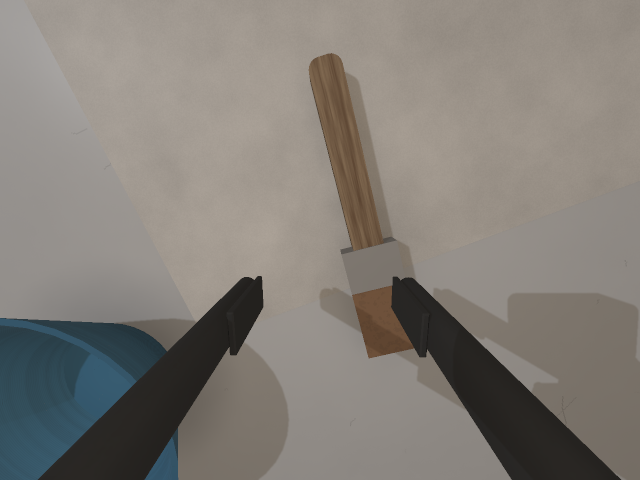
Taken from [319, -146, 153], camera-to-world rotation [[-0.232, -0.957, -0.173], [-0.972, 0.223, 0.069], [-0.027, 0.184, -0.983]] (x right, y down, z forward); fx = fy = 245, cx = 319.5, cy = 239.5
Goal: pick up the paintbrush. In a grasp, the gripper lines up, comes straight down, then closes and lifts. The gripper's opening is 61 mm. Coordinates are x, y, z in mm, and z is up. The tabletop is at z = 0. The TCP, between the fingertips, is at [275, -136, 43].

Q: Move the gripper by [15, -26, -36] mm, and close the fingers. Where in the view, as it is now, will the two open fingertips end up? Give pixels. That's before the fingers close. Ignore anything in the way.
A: [313, 236] and [415, 235]

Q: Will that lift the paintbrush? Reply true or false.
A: true
